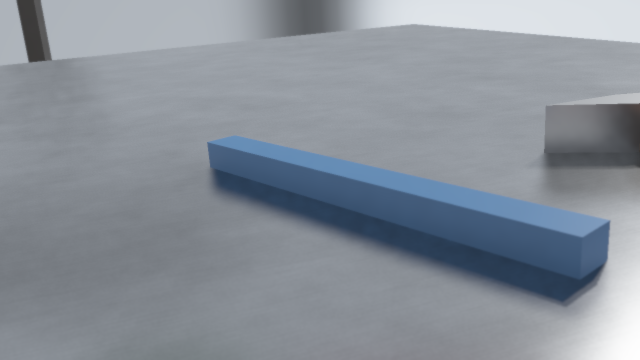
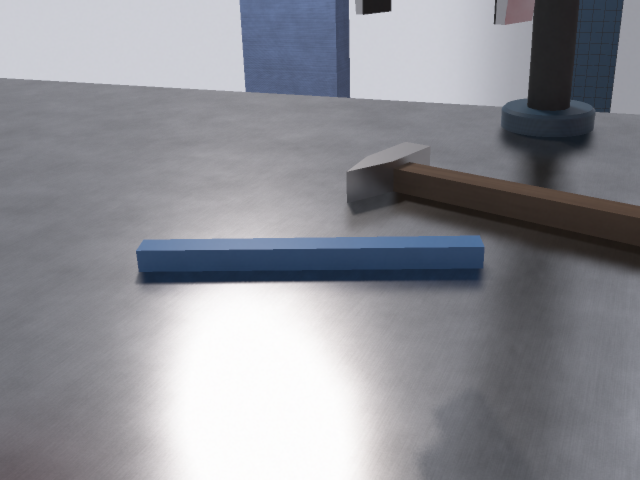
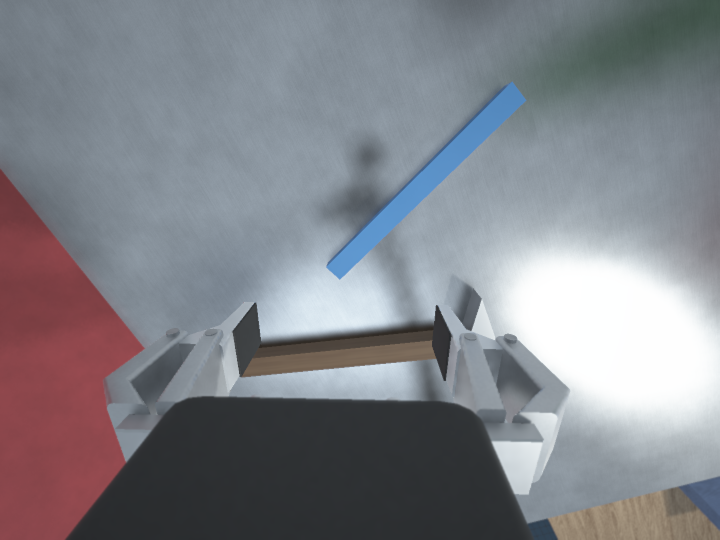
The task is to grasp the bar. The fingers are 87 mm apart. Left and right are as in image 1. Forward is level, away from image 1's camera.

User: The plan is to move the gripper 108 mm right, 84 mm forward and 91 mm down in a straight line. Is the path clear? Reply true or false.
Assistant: true
